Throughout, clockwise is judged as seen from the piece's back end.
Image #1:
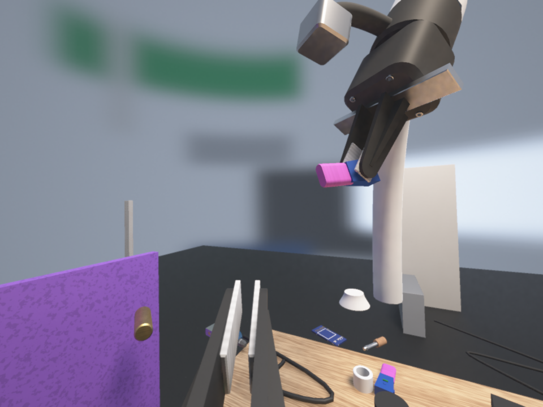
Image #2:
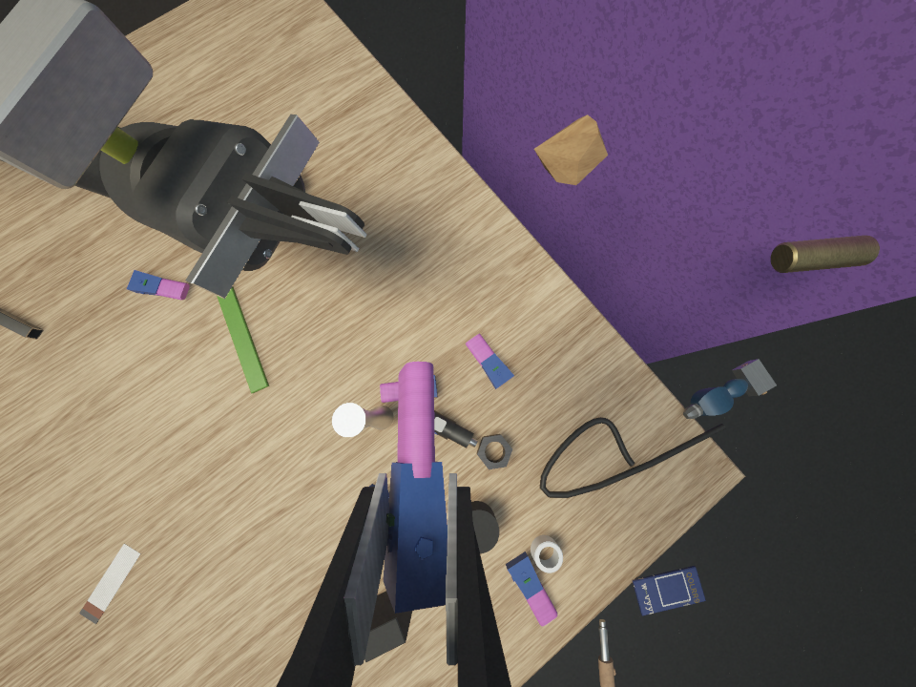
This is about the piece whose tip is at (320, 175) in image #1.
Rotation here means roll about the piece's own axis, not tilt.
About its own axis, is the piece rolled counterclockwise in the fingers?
No
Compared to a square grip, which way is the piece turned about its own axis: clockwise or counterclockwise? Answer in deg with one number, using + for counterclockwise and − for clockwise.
-17
